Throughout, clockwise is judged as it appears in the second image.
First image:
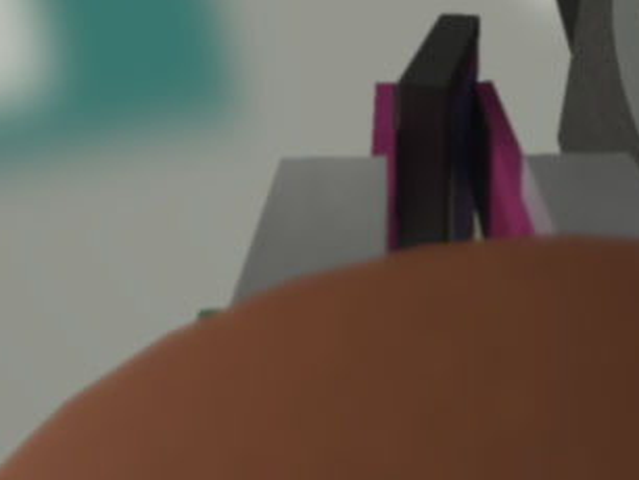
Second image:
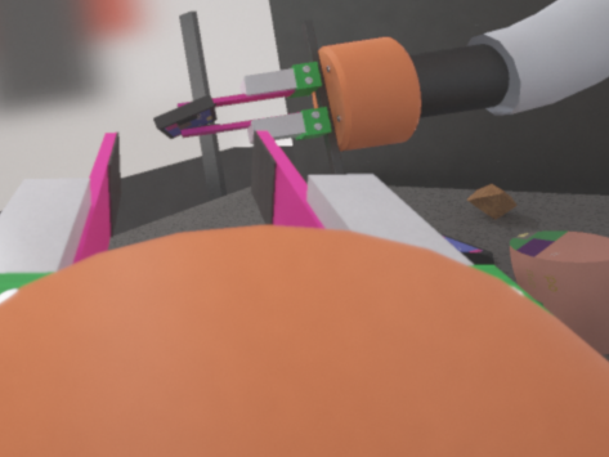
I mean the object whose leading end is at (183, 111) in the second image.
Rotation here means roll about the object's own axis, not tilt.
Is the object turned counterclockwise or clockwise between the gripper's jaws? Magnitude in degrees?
Counterclockwise, 14°
